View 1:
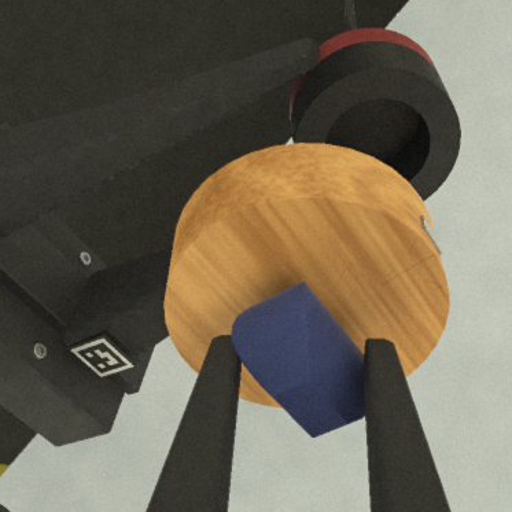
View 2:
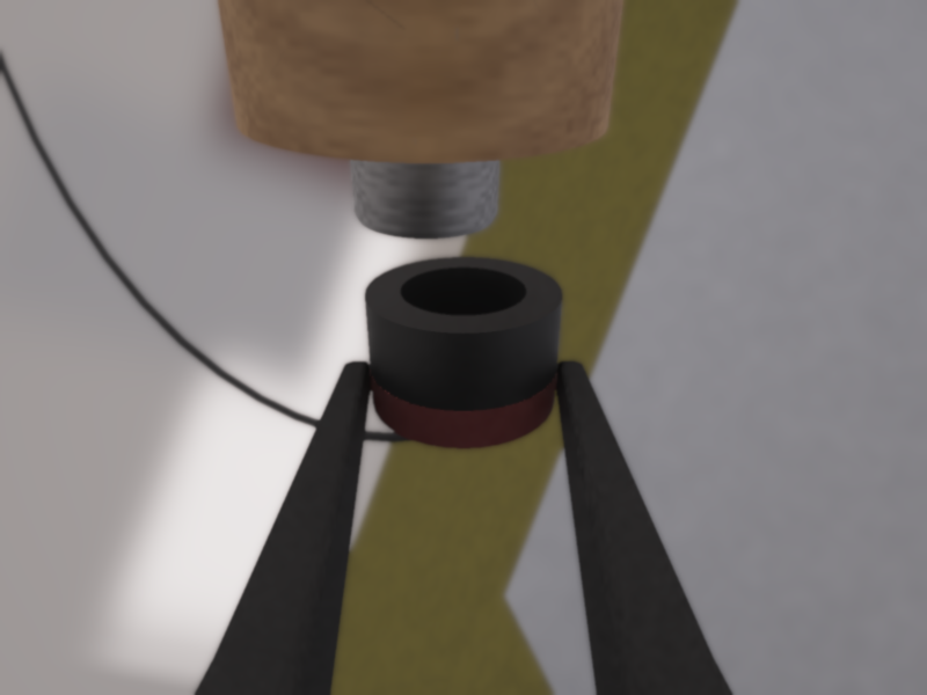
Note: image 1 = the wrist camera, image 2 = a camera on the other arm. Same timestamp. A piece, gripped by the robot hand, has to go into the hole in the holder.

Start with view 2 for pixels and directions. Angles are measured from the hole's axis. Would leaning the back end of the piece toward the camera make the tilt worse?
Yes
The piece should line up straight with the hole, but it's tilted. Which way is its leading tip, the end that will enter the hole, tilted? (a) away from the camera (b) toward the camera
a
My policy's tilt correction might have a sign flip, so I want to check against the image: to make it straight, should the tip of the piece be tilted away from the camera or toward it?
The tip should be tilted toward the camera.
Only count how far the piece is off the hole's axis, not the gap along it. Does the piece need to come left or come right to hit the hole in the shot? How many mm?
Right, 6 mm
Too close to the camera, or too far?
Too close.
